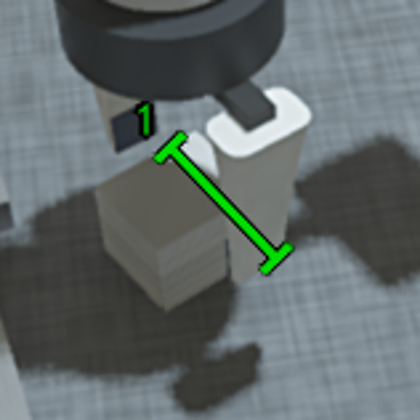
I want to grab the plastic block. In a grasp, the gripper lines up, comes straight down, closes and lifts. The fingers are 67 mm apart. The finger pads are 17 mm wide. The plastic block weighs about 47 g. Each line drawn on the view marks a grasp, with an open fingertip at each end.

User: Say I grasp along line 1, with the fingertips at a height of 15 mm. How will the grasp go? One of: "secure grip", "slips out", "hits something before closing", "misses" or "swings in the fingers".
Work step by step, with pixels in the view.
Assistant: Open fingertips: (170, 147) and (276, 258)
Way in: clear.
The fingers overlap it by 18 mm from their tips.
Width at the pads: 37 mm
Once gripped, the pads press on it head-on.
Weight: about 47 g
Center of mass: (180, 220), 18 mm horizontally from the middle of where it's gripped
The pads can hold that.
Answer: secure grip
